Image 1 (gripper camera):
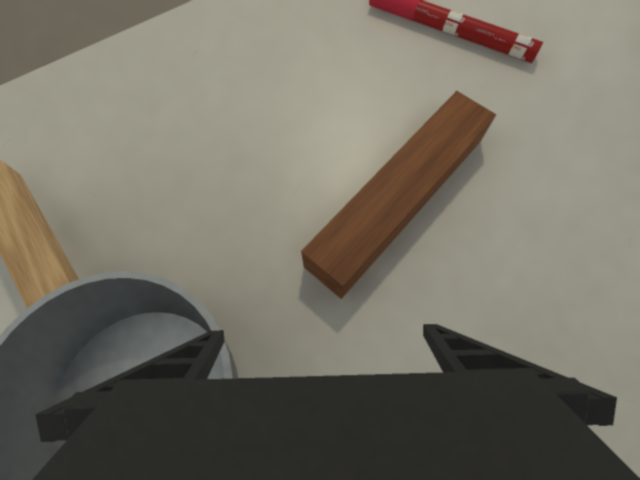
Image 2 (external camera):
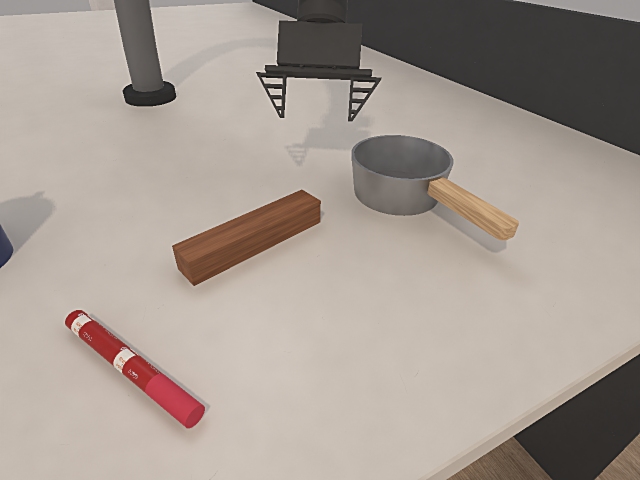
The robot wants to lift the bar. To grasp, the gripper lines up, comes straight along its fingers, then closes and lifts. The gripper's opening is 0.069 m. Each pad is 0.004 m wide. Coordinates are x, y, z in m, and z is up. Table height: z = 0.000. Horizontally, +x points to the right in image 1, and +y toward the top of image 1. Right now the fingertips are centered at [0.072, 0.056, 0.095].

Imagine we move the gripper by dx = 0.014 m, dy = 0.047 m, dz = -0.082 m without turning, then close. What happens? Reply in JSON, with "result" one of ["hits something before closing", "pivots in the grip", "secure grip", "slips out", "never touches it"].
{"result": "slips out"}

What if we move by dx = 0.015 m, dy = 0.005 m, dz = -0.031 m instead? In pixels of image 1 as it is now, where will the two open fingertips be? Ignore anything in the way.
[277, 336] and [440, 331]

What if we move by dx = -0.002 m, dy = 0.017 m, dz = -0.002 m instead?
[223, 289] and [410, 283]

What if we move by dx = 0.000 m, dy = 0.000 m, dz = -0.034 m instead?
[243, 348] and [405, 344]
